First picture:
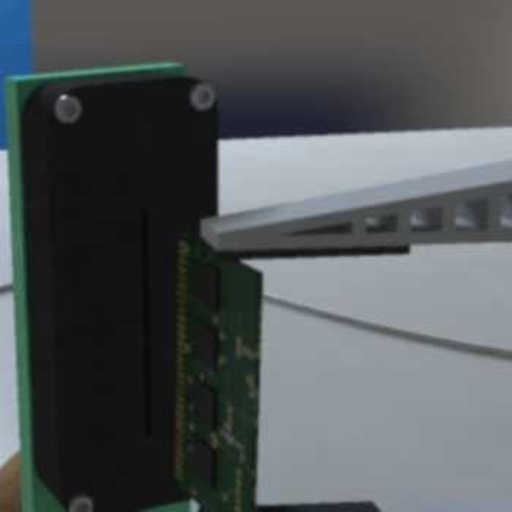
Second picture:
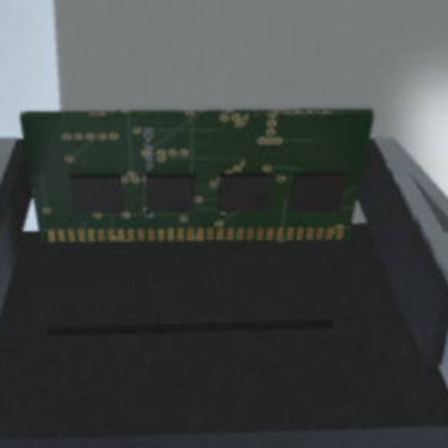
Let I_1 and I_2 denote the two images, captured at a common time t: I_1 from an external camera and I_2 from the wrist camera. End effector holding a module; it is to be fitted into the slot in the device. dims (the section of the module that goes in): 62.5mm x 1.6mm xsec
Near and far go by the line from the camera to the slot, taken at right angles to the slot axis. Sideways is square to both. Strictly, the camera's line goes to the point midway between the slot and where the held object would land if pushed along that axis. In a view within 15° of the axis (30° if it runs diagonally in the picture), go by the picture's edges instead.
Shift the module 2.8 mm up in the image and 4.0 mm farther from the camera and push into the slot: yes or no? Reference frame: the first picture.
No. Tilt the module's rear end 2° up in the image and 2° farther from the camera, pivoting on its leading end. Then make that move, and push it straight in.
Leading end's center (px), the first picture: (179, 360)
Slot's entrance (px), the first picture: (146, 325)
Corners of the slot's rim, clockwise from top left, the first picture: (140, 212), (147, 211), (151, 434), (145, 435)
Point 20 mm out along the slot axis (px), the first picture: (185, 350)
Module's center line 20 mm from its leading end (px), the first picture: (221, 391)
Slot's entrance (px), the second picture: (191, 327)
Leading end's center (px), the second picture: (193, 238)
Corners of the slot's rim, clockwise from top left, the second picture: (52, 327), (329, 319), (331, 328), (51, 336)
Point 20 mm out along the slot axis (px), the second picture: (194, 275)
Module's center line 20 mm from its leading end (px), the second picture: (195, 169)
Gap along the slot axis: 25.6 mm
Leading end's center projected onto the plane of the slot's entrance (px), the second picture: (191, 307)
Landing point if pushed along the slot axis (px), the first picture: (129, 327)

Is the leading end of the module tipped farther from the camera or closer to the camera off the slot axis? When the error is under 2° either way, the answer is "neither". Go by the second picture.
Closer

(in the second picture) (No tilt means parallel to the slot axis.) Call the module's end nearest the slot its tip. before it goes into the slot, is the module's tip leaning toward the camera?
yes
